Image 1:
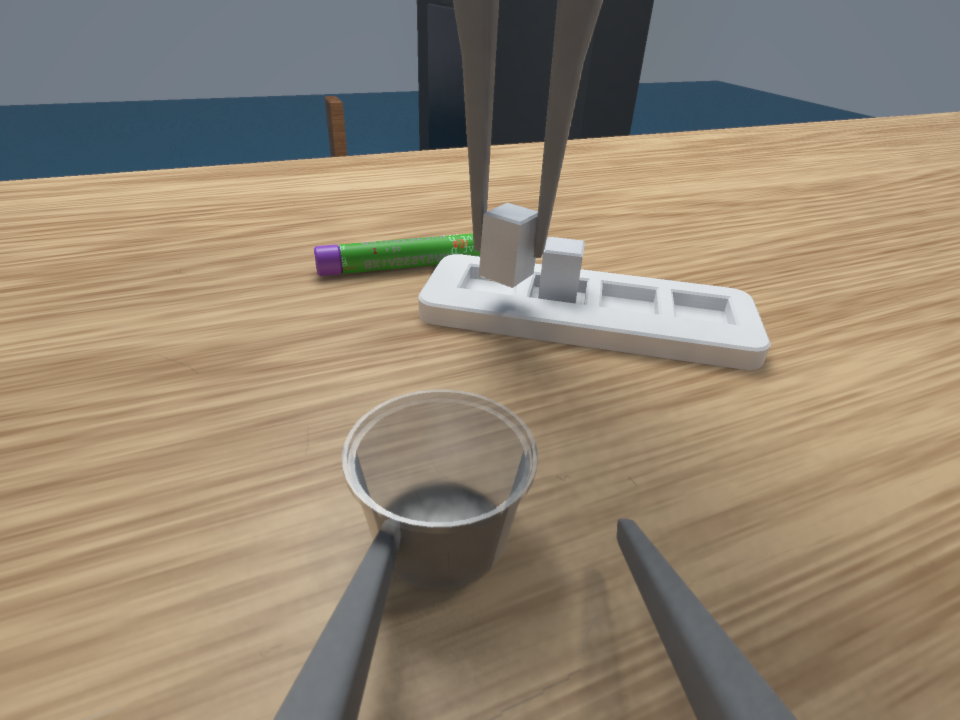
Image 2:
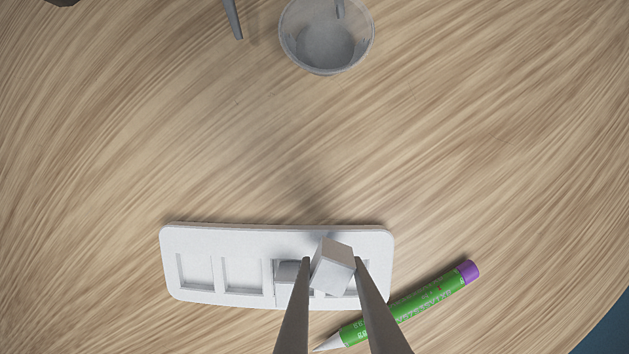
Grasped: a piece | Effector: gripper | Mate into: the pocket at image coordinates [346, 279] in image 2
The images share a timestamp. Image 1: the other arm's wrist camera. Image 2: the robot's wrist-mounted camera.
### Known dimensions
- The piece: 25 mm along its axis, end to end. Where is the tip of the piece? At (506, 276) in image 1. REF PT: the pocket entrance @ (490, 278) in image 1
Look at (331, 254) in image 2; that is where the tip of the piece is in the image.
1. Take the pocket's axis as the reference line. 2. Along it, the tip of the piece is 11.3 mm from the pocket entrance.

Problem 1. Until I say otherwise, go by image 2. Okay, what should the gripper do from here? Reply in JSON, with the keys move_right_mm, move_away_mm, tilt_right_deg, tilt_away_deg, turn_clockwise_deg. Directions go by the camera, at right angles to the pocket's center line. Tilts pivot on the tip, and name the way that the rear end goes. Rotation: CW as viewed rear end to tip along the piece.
{"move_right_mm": 5.6, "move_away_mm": 20.5, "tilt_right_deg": 2, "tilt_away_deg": -1, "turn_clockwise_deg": -22}
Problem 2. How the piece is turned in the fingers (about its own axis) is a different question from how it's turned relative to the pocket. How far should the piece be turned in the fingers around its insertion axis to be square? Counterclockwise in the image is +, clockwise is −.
22°
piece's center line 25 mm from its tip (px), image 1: (513, 212)
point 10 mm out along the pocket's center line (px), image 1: (492, 256)
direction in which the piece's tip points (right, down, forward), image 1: [-0.07, 0.83, 0.56]
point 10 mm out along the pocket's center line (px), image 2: (348, 287)
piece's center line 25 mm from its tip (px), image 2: (331, 278)
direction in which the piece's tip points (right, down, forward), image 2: [0.04, -0.14, 0.99]
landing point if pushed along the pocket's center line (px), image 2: (330, 246)
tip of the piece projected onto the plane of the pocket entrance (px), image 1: (504, 302)
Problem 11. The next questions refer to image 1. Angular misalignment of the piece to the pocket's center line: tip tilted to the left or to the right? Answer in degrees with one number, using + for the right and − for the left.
-2
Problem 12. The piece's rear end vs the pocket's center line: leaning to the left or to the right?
right
